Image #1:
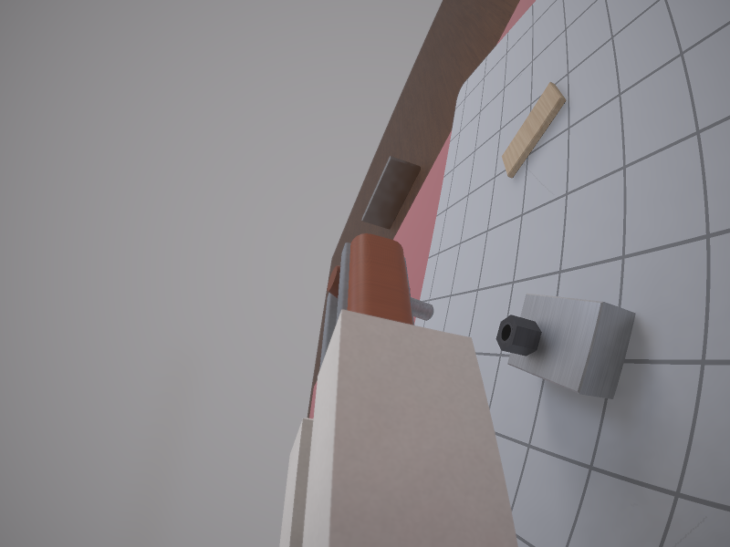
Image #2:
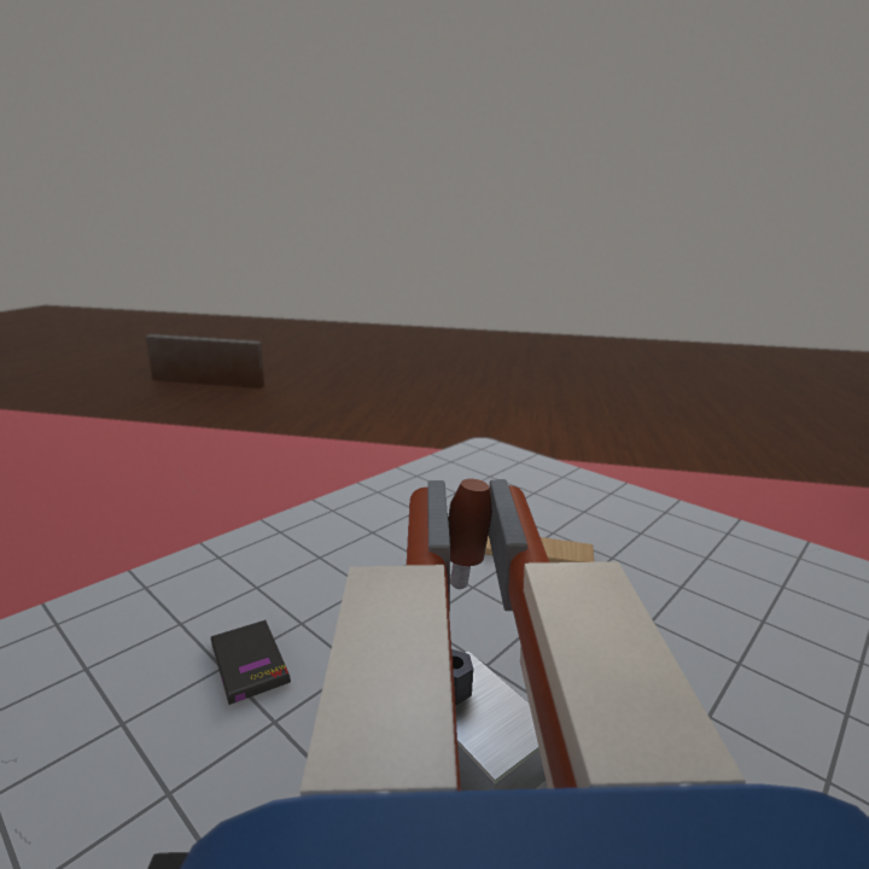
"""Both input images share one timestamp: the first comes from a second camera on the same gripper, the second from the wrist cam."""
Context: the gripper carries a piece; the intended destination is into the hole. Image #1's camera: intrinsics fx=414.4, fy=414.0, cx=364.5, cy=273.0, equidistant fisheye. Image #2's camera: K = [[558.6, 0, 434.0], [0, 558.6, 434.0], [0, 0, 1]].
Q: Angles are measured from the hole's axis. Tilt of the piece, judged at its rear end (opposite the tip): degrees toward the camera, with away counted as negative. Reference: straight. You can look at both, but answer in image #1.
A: 4°
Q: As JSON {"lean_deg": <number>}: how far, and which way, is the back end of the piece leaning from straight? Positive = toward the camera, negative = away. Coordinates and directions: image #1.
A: {"lean_deg": 4}
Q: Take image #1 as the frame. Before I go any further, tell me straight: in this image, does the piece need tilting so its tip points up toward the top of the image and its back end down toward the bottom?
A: Yes
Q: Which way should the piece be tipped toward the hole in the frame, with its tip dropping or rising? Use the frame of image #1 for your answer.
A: rising
